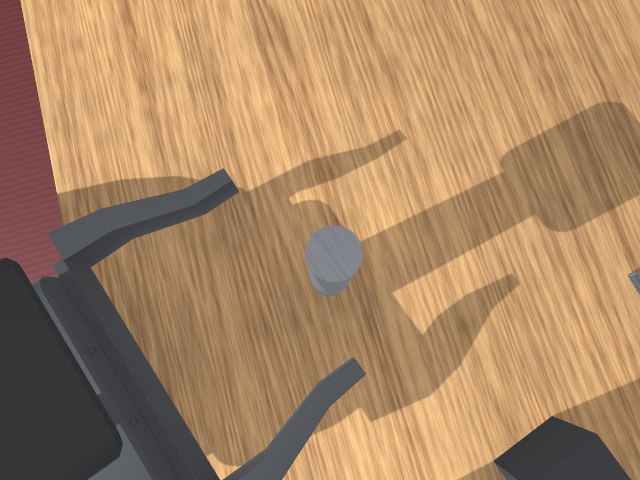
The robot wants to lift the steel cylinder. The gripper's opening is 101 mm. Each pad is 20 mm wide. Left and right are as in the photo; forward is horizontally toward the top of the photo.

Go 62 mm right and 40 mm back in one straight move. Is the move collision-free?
No
